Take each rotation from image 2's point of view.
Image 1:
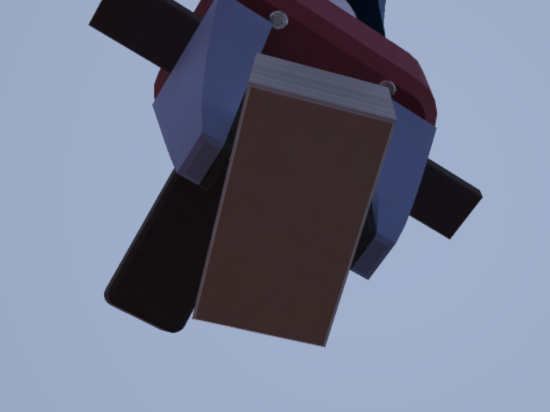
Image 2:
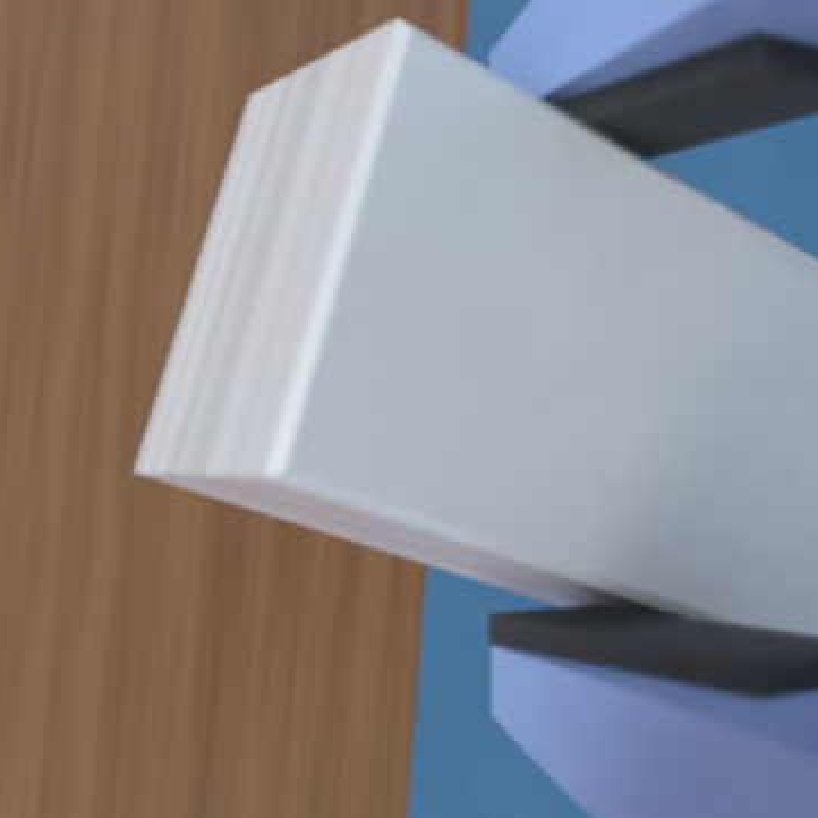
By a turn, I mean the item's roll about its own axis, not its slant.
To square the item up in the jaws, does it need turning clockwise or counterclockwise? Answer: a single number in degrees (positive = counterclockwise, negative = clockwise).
18
